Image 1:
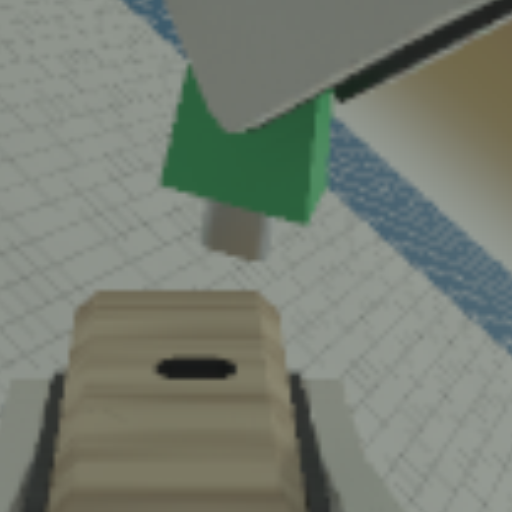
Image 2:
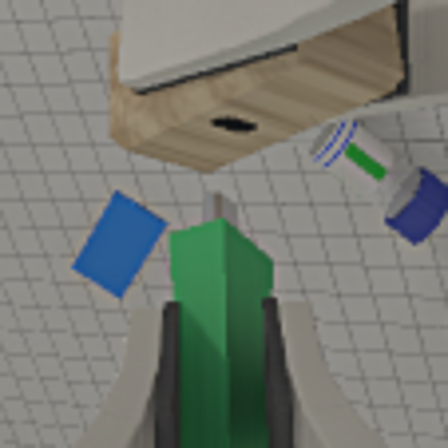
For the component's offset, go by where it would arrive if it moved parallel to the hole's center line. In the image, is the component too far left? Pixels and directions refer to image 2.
Yes
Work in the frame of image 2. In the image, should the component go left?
No
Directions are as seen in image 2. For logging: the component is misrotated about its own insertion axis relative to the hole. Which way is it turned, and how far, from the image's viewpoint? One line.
clockwise 18 degrees
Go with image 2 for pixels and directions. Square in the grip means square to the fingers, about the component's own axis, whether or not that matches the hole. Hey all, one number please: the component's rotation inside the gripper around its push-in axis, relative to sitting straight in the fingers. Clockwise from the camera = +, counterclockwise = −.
-28°
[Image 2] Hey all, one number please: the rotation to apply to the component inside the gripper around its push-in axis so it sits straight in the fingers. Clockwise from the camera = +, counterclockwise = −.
28°
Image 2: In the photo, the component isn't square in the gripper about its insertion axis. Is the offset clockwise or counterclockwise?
Counterclockwise
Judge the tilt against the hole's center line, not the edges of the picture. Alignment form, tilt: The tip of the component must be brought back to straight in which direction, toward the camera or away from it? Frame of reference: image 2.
The tip must be brought back 9° toward the camera.
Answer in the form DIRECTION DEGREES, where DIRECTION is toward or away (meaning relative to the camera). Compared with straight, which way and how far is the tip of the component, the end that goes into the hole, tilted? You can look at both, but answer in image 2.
away 9
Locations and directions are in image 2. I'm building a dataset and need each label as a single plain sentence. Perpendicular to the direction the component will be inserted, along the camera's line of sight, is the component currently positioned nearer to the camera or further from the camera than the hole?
It is positioned nearer to the camera.
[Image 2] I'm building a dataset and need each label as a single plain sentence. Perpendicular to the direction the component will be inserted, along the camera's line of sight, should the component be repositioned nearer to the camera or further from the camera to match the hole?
It should be repositioned further from the camera.
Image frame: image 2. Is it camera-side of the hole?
Yes.
